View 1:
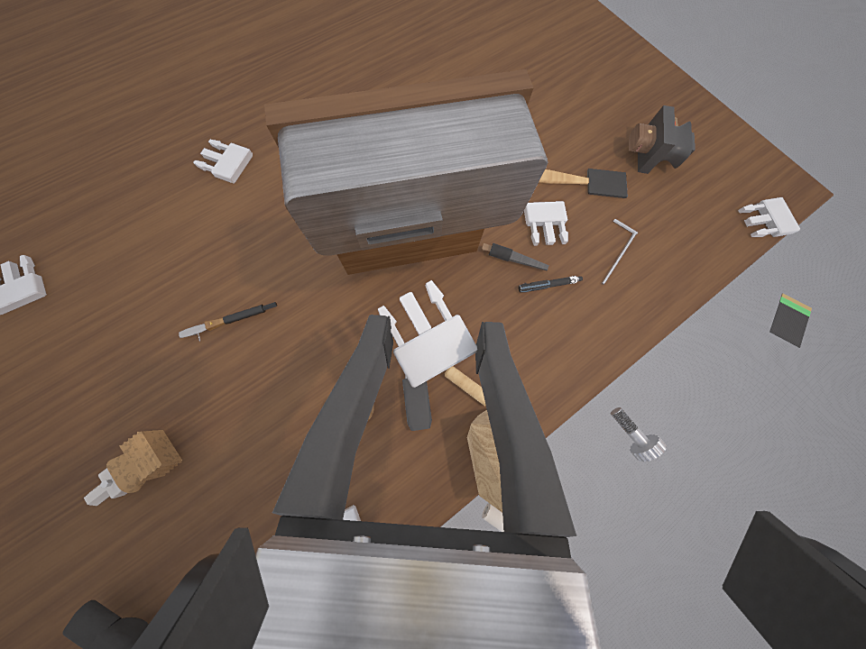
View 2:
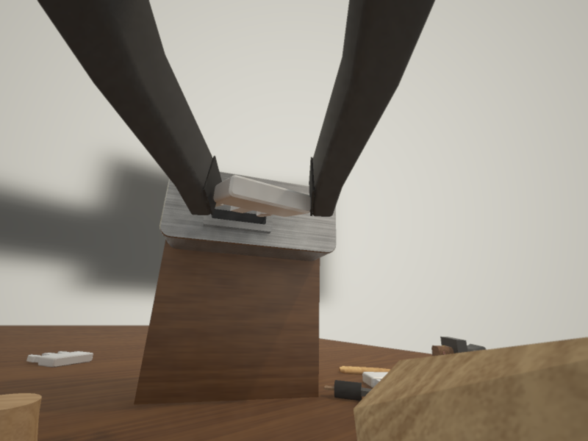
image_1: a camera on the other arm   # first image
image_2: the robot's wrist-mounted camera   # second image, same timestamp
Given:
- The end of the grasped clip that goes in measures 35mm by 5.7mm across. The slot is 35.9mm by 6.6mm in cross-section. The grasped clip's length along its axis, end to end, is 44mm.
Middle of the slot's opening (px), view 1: [400, 235]
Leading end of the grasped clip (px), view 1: [405, 295]
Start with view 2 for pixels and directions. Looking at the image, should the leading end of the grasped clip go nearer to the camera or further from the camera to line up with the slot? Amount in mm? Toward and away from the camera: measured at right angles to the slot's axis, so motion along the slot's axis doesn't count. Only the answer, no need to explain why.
6 mm further
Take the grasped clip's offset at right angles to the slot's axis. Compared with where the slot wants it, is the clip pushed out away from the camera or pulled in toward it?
Pulled in
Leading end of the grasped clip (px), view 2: [236, 206]
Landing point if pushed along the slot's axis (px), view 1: [394, 242]
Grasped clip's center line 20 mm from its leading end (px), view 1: [423, 328]
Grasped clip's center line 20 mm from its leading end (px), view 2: [251, 202]
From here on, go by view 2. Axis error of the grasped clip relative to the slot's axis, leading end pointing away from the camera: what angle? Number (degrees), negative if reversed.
8
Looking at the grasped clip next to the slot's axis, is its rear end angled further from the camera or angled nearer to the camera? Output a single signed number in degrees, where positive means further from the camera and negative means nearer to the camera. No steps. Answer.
-8
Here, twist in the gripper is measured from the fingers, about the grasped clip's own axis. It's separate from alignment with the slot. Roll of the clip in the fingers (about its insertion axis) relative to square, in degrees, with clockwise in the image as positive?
7°
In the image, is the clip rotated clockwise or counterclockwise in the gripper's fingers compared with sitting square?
clockwise
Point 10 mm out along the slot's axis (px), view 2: [241, 211]
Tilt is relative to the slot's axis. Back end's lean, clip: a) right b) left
a
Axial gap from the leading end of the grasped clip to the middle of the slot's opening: 32 mm
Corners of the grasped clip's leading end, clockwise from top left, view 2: [209, 195], [262, 207], [261, 217], [207, 206]
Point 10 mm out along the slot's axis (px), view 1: [404, 252]
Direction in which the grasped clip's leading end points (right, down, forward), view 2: [-0.54, 0.07, 0.84]
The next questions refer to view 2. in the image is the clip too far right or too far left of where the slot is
too far left
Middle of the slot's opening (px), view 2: [239, 216]
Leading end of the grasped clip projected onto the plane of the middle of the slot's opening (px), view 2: [232, 223]
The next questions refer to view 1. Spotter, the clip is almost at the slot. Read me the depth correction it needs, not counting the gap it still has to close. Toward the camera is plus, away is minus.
+5 mm
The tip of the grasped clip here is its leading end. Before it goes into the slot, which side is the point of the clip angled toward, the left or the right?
It's angled toward the left.
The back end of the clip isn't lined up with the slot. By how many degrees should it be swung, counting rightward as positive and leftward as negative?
-17°
